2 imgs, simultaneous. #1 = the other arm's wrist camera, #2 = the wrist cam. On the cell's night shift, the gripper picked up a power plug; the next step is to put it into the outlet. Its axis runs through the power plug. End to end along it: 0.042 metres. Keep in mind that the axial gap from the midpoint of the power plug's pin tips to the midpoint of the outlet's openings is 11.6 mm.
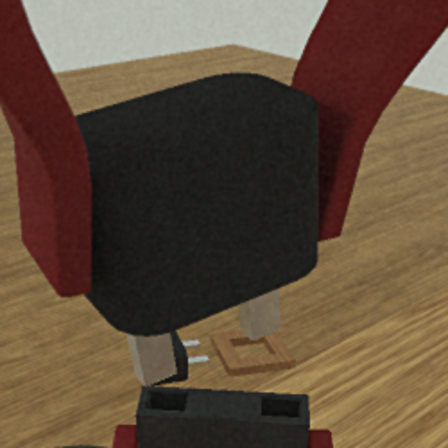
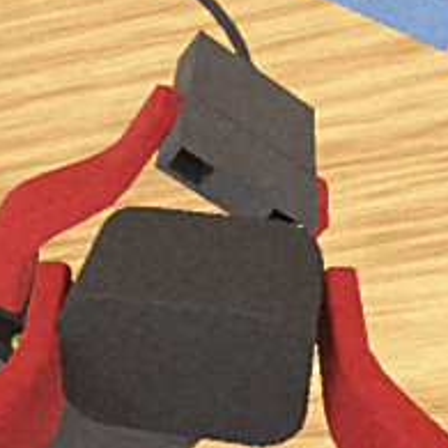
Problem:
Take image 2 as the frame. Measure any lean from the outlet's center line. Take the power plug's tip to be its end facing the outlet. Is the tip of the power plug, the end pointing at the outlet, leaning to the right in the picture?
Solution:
Yes
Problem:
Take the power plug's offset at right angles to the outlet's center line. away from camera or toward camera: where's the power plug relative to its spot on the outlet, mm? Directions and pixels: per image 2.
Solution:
toward camera, 2 mm
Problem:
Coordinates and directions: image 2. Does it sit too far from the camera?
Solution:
No.
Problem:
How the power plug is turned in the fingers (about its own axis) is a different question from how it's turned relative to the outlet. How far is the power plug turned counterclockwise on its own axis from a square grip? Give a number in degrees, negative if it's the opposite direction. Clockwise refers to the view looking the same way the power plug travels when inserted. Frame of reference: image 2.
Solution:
-1
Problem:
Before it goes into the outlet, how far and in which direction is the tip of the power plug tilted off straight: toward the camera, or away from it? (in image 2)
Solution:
3° away from the camera
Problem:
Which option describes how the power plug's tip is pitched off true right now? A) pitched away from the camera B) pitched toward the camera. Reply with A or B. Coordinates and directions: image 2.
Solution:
A
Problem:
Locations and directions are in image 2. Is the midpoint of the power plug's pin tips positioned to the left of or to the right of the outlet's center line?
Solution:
Left
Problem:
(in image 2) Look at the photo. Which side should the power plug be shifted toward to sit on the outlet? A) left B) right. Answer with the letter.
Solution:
B
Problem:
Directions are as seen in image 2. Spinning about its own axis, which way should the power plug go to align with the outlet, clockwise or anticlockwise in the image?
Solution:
It should go clockwise.
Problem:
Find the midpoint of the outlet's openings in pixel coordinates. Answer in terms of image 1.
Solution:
(223, 403)
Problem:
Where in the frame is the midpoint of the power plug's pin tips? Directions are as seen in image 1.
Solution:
(210, 353)
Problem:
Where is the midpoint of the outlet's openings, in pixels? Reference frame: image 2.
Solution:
(237, 197)
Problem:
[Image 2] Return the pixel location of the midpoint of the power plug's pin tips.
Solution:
(223, 224)
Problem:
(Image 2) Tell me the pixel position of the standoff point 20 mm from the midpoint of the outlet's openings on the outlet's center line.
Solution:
(231, 260)
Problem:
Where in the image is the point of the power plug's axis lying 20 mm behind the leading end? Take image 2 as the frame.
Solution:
(205, 287)
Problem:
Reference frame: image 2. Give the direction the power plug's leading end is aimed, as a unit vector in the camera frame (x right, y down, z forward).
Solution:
[0.20, -0.55, 0.81]
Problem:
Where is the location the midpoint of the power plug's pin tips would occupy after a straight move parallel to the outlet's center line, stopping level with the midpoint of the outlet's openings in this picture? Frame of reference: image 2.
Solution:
(226, 189)
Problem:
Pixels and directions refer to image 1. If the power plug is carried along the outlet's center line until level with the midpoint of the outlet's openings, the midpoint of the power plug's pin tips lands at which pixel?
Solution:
(209, 401)
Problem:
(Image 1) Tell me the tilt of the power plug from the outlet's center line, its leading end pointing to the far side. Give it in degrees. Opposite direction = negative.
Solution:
0
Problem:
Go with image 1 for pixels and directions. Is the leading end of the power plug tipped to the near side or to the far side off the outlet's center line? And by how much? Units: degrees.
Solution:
0 degrees
